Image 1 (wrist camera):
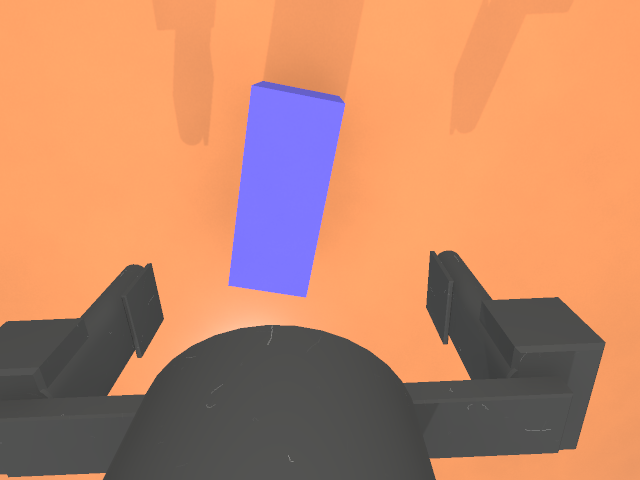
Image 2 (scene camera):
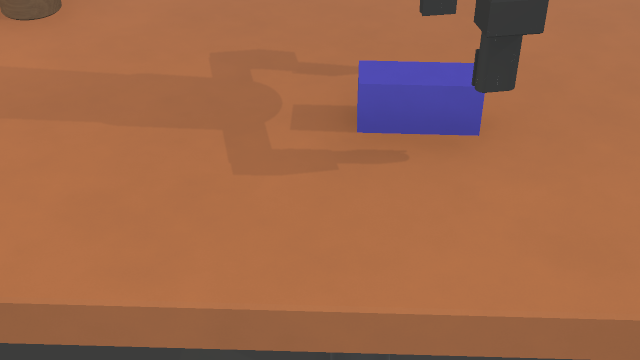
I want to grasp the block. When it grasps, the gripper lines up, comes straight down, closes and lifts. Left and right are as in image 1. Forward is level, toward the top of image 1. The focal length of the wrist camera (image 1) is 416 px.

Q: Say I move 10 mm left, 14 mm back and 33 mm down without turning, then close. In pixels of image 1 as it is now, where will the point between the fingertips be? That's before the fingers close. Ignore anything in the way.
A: (273, 277)

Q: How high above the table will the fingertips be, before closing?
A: 14 mm

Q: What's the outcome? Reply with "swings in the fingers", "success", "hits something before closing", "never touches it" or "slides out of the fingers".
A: success
